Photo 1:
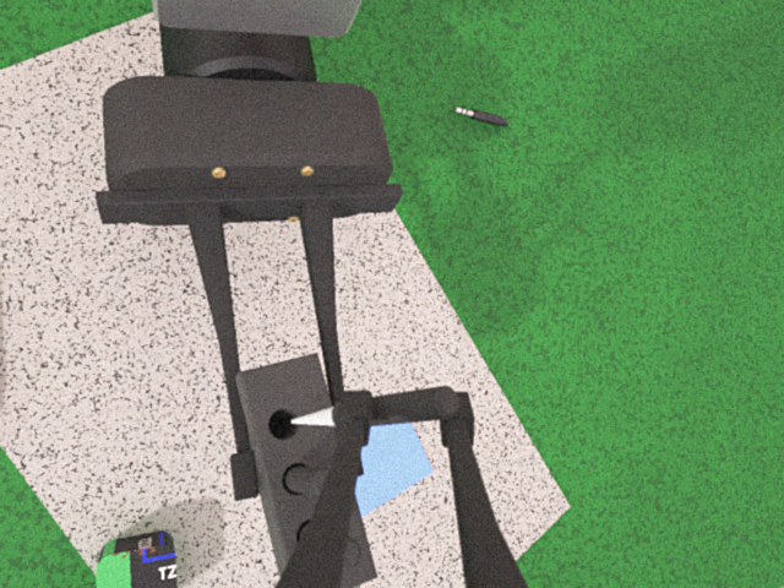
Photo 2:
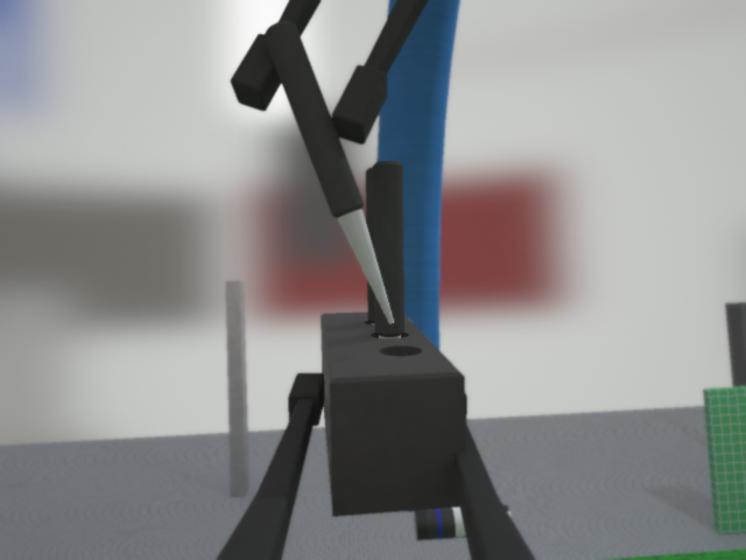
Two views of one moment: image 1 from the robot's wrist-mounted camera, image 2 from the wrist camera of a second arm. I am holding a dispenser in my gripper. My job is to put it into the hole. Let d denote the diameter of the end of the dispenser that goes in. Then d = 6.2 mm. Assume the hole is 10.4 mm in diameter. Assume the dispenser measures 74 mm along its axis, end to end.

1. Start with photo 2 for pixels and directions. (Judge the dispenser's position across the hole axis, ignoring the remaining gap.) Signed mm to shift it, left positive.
-2.1 mm
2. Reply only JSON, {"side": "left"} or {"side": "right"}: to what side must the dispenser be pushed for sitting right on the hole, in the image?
{"side": "right"}
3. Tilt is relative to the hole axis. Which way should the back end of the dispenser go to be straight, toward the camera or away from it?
Toward the camera, by 3°.
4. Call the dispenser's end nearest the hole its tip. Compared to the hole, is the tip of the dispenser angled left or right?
Right.
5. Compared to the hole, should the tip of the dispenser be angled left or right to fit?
Left.
